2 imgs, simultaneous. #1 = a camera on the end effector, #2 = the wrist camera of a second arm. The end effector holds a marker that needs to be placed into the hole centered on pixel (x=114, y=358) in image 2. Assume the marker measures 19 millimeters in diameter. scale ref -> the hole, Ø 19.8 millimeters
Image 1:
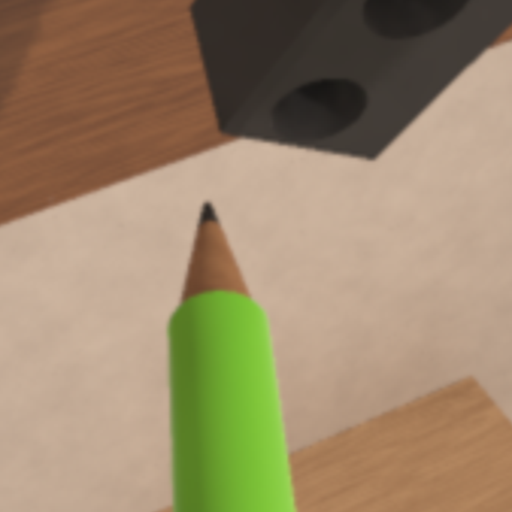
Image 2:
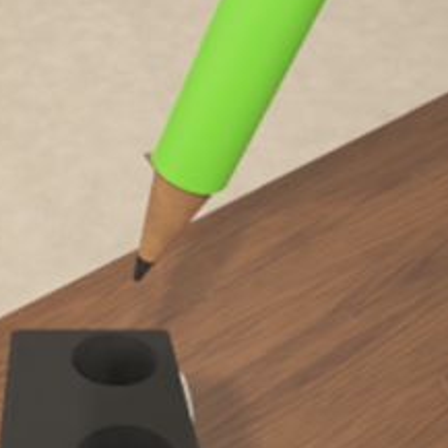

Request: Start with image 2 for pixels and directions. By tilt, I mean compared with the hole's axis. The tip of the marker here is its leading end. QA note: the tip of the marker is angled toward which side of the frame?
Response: Left
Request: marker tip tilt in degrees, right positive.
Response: -17
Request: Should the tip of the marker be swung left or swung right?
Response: It should be swung right.
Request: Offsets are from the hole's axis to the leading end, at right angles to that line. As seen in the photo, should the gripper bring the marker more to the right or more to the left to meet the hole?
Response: It should bring it more to the left.
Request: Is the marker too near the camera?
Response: No
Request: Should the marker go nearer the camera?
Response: Yes
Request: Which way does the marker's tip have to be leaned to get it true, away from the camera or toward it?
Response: Toward
